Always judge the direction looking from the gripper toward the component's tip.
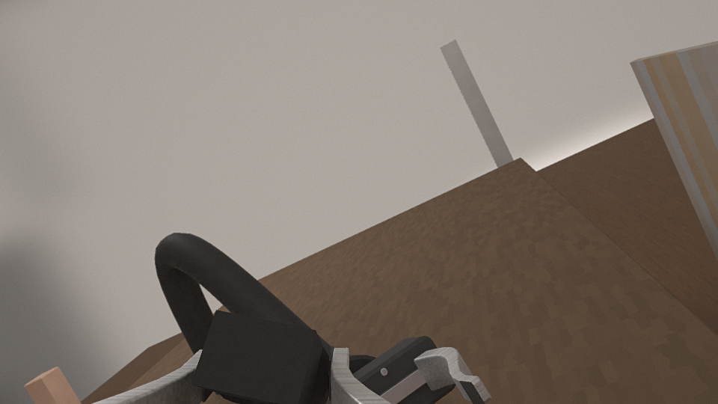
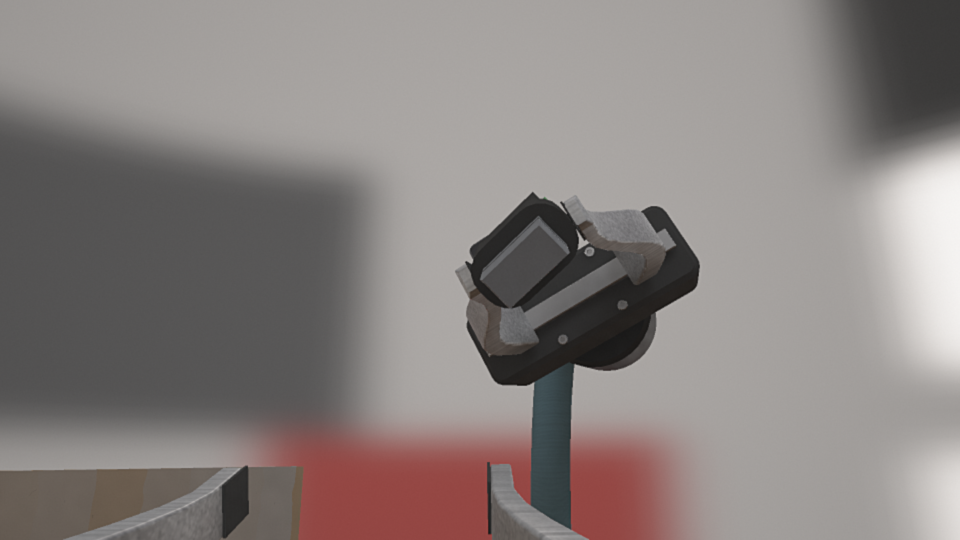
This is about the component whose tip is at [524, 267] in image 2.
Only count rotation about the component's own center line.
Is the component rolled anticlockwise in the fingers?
No
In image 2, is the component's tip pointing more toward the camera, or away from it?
Toward
